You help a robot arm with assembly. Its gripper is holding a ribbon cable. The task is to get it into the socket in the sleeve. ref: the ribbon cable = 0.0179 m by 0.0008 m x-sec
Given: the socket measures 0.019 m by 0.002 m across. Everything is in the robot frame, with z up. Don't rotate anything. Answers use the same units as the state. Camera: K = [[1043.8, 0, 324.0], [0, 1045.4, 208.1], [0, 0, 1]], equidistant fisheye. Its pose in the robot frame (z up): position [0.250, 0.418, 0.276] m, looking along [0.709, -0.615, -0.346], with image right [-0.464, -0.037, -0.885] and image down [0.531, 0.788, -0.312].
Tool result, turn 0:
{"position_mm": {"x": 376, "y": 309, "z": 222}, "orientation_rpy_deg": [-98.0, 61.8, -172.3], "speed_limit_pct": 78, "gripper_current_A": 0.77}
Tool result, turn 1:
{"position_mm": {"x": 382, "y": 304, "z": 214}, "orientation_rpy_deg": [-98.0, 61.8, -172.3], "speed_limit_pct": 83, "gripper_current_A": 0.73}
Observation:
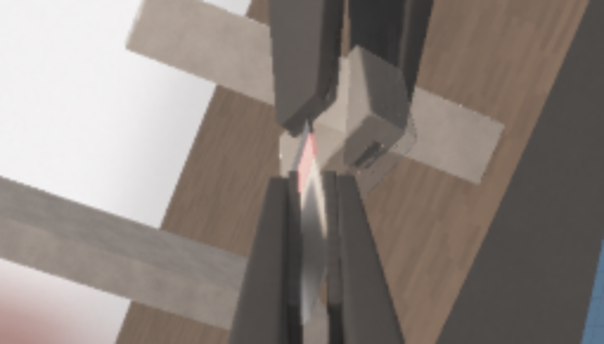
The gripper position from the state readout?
{"x": 382, "y": 304, "z": 214}
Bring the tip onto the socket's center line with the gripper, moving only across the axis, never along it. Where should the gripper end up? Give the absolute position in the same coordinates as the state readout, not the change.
{"x": 384, "y": 305, "z": 202}
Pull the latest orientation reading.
[-98.0, 61.8, -172.3]
